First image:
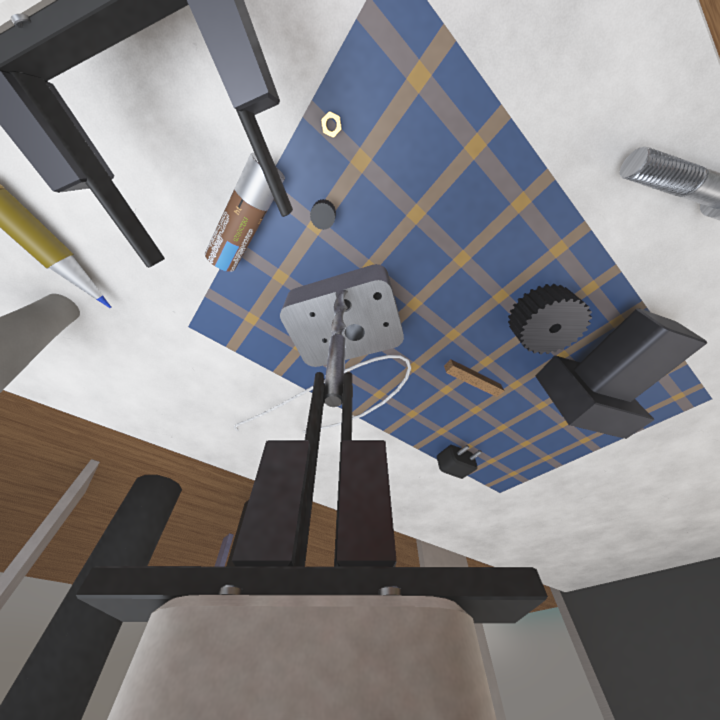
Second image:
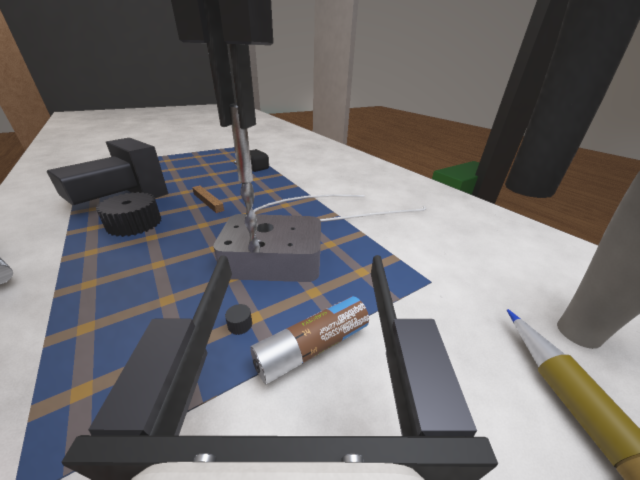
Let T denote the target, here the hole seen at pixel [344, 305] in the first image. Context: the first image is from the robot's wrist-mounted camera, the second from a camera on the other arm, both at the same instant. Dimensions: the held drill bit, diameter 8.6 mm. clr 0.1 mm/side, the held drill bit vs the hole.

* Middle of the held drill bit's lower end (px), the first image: (341, 292)
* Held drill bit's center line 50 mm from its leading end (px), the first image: (338, 335)
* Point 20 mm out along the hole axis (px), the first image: (343, 321)
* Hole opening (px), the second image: (259, 243)
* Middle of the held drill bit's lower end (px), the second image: (254, 250)
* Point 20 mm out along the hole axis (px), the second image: (256, 220)
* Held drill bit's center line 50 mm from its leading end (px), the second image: (246, 186)
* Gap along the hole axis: 0 mm
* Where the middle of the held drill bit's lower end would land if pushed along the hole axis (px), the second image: (254, 251)
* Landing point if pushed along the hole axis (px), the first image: (341, 292)

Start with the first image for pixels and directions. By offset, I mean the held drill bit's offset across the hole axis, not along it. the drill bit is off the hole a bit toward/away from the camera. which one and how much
toward, 10 mm

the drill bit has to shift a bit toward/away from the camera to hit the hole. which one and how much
away, 10 mm

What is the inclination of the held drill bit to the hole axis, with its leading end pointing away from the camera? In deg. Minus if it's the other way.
0

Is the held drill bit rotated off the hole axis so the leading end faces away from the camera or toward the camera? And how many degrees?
0°
